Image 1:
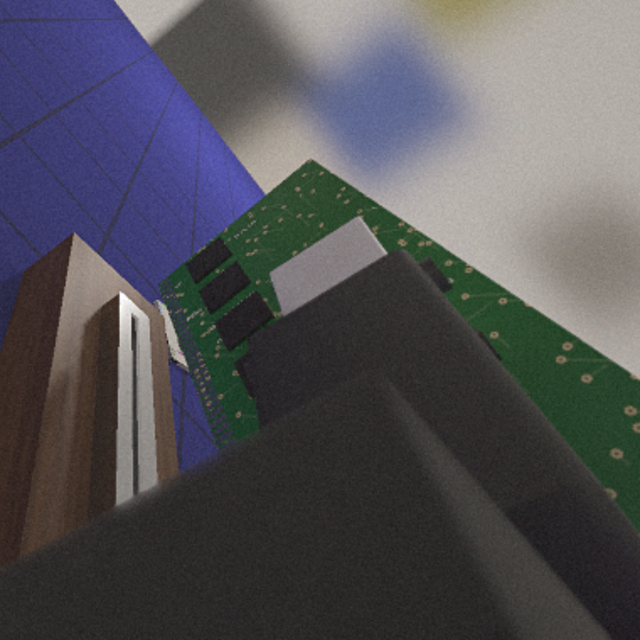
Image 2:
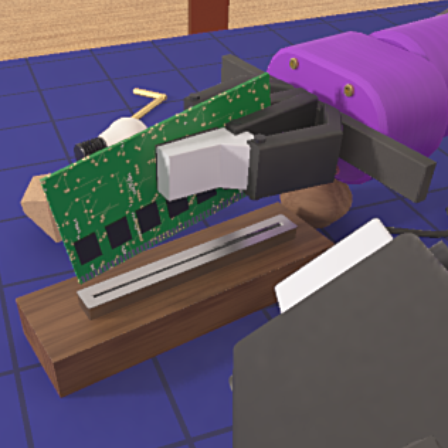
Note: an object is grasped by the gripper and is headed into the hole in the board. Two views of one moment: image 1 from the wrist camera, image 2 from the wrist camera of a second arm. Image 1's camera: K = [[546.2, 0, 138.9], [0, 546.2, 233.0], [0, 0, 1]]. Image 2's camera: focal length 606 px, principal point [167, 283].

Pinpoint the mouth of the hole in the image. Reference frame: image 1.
[137, 480]

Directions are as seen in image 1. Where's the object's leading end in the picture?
[206, 414]

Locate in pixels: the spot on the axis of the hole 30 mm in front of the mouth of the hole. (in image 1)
[266, 409]

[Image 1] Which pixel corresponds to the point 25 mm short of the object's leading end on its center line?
[309, 336]

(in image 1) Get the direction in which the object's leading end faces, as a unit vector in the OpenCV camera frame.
[-0.75, 0.64, 0.17]

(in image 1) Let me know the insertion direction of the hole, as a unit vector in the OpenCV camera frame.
[-0.76, 0.57, 0.32]

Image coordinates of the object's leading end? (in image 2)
[181, 229]

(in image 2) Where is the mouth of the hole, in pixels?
[193, 257]

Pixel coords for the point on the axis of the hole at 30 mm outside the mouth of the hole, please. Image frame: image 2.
[194, 201]

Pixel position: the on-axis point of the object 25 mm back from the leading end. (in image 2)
[172, 183]

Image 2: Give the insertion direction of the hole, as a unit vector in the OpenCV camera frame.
[0.02, 0.76, 0.65]

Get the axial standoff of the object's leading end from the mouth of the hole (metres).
0.017

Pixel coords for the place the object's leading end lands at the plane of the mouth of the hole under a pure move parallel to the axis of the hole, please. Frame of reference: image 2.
[181, 261]

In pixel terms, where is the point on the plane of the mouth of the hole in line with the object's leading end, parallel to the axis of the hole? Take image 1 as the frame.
[138, 454]

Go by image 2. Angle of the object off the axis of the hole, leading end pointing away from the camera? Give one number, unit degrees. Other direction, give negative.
+5

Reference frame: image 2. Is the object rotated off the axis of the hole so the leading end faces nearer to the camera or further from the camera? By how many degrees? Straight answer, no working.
5° further

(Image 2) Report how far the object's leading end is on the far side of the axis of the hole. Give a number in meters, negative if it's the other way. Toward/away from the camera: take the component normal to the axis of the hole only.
-0.003

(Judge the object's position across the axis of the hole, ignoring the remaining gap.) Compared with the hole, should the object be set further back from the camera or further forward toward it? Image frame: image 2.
Further back

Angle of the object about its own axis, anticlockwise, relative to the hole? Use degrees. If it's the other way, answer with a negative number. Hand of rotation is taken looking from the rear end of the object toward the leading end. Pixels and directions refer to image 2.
+1

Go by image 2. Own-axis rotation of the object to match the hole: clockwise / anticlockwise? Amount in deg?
1° clockwise

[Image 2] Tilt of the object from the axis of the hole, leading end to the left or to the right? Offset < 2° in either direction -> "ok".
Right

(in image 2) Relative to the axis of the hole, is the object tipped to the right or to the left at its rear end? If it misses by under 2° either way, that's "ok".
Left
